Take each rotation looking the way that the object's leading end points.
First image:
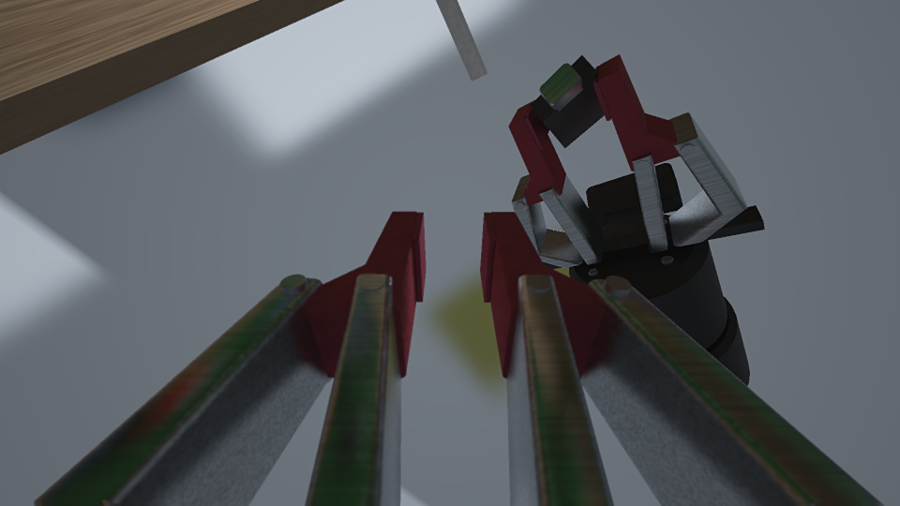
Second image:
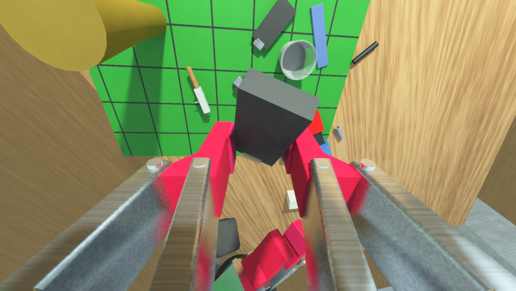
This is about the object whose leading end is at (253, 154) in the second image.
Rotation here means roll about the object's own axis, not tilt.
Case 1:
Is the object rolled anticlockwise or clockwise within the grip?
clockwise
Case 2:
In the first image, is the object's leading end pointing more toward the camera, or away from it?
toward
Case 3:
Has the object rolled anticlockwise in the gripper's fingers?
no
